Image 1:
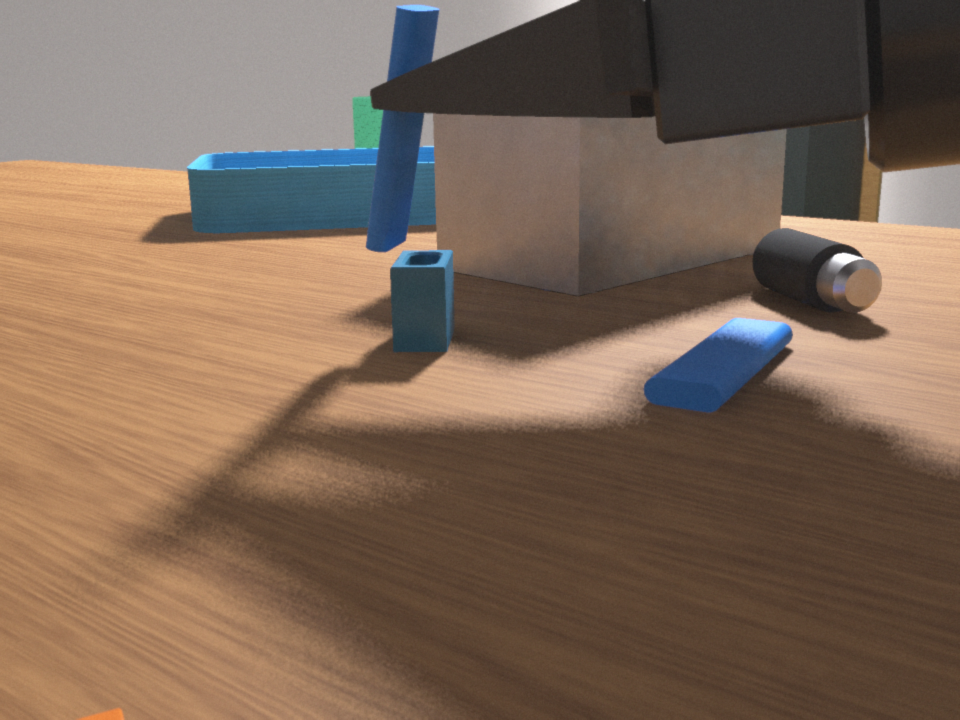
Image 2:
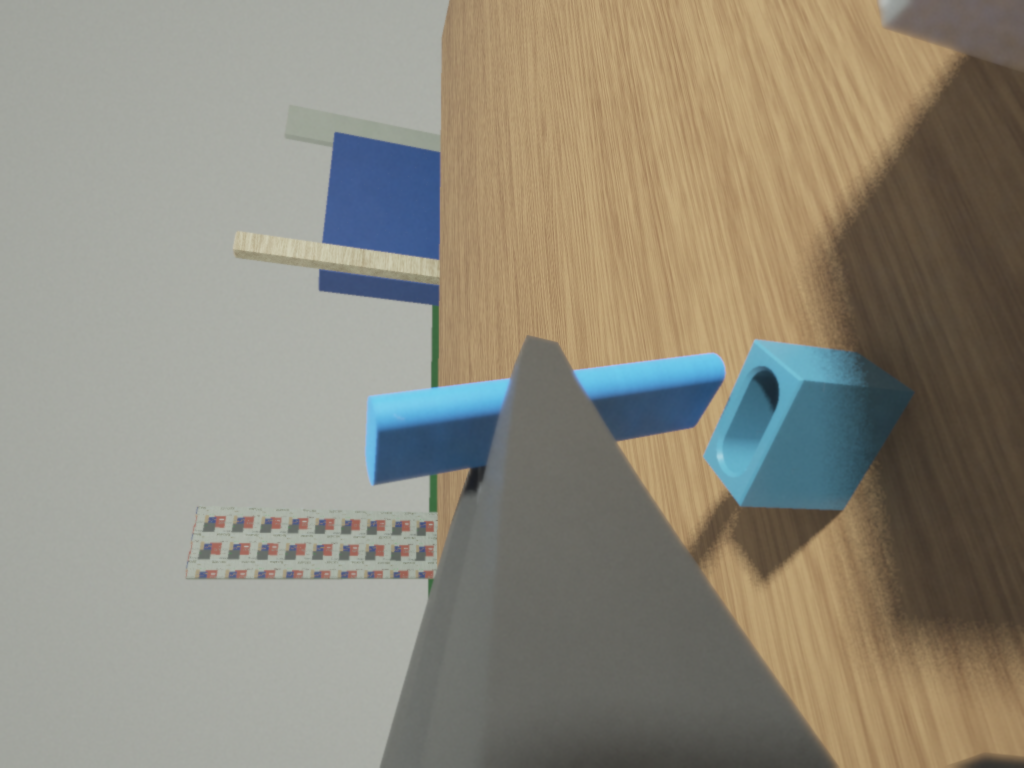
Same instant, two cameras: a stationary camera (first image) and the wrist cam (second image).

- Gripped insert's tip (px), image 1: (386, 243)
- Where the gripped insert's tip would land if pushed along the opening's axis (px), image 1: (386, 258)
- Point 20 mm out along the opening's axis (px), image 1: (420, 186)
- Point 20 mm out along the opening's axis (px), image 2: (647, 414)
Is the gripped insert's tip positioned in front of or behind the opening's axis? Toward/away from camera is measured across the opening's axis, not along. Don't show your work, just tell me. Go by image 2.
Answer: Behind
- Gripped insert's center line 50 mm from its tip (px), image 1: (411, 61)
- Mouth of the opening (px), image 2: (745, 422)
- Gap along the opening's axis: 4.3 mm
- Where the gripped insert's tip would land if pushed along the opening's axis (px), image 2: (719, 393)
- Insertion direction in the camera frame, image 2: [0.96, 0.09, 0.28]
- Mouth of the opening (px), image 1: (422, 258)
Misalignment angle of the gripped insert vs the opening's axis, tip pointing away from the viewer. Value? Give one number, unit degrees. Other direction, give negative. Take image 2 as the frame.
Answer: 6
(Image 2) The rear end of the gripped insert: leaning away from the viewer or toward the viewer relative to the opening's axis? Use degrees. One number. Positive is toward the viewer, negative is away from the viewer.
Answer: 6
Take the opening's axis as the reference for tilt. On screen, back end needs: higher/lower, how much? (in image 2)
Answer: Higher, 12°
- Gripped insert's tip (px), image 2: (700, 392)
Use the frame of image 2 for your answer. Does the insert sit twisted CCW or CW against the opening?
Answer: It sits twisted 16° CW.
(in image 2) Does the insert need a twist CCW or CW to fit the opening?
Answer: It needs a 16° twist CCW.
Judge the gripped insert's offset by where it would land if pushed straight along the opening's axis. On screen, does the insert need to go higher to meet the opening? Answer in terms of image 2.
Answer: No
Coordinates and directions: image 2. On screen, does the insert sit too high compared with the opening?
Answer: Yes
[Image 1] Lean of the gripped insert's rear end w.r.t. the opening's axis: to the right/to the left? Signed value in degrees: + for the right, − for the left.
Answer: 10
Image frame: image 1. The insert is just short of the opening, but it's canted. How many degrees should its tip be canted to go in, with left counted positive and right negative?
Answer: -10°
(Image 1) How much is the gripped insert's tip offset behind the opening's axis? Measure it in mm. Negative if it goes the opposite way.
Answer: 1.3
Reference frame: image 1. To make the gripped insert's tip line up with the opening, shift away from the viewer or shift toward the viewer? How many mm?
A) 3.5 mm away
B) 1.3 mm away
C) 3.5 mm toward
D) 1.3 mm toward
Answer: D
